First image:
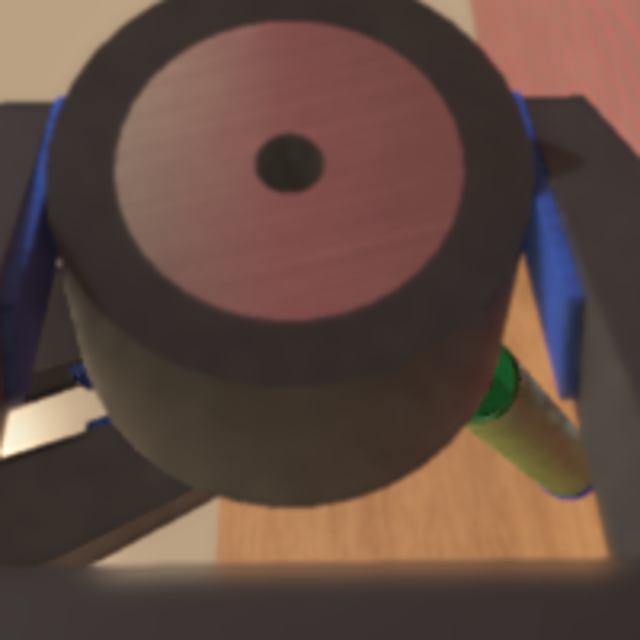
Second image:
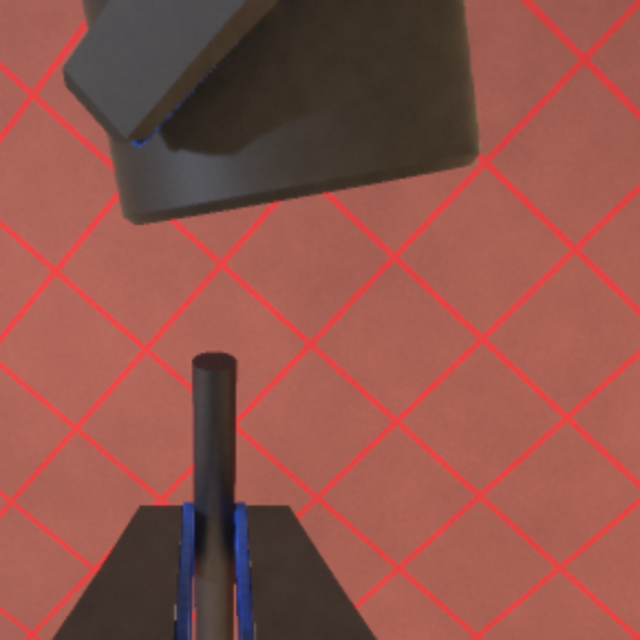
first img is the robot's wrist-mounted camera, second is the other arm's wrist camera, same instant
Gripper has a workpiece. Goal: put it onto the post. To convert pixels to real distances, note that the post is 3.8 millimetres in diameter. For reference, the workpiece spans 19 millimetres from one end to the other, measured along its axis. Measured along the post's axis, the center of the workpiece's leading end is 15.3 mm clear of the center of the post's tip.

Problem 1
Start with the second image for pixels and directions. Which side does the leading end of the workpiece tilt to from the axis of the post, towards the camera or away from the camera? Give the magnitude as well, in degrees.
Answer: Towards, 18 deg
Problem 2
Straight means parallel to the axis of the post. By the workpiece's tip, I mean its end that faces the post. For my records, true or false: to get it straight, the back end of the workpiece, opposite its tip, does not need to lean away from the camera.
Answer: True
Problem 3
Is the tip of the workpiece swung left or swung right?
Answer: It's swung right.
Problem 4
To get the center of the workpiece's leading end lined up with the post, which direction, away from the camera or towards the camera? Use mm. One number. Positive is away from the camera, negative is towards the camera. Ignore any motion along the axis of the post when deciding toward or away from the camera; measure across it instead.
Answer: 2
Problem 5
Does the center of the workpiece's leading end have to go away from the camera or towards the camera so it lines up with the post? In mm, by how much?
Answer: Away, 2 mm
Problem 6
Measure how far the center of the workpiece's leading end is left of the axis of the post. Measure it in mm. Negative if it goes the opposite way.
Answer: -7
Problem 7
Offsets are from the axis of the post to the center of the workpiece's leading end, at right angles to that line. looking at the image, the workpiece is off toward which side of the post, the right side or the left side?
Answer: the right side
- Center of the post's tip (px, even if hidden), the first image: (346, 257)
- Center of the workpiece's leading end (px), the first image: (291, 311)
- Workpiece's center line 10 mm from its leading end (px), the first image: (290, 238)
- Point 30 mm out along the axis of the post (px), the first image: (228, 147)
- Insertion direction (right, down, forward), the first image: [0.25, 0.26, 0.93]
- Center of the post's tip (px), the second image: (214, 361)
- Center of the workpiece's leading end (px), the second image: (300, 195)
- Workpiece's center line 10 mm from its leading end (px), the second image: (280, 60)
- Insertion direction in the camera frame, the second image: [0.00, 0.83, 0.56]
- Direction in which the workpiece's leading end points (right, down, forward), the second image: [0.17, 0.95, 0.26]
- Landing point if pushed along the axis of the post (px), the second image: (293, 373)
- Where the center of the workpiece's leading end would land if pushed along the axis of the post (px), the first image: (345, 351)
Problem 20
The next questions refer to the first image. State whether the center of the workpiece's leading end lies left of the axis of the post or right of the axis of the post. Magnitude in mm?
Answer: 0 mm
